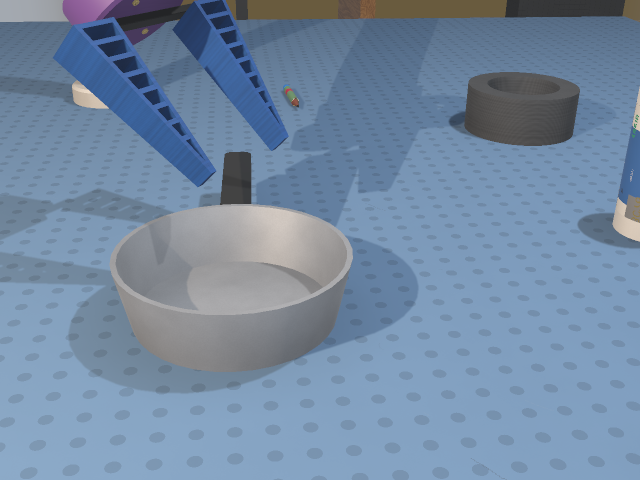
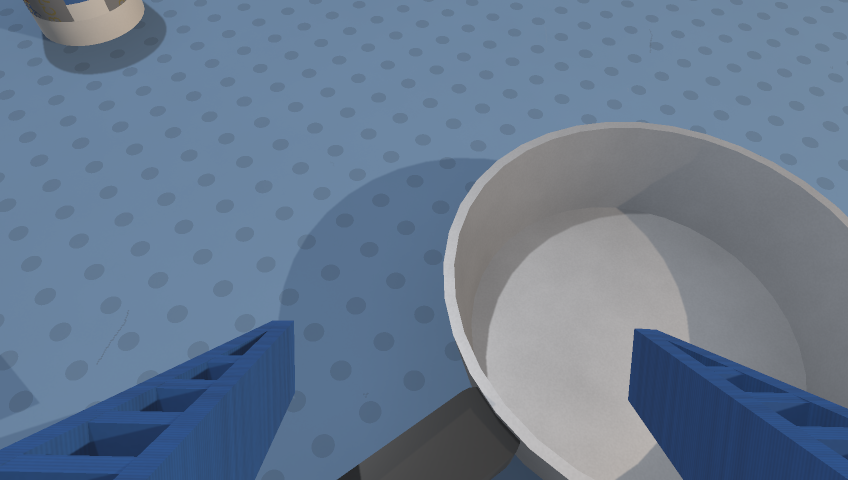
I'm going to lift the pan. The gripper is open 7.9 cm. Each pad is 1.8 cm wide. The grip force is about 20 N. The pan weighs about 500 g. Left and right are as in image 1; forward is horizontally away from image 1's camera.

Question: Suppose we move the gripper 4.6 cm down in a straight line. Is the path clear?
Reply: No.
